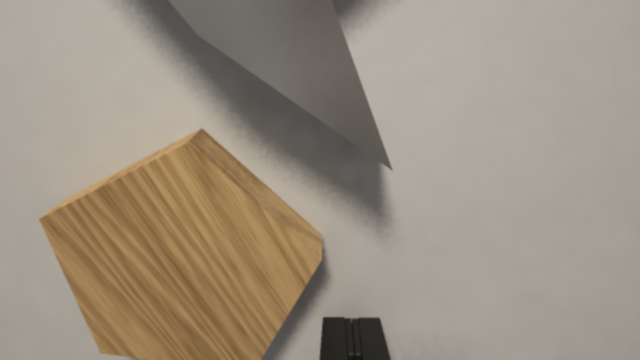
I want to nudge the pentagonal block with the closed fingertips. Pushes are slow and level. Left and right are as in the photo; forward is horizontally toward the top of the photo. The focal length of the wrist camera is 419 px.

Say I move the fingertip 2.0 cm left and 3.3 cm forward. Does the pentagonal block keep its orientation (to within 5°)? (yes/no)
no
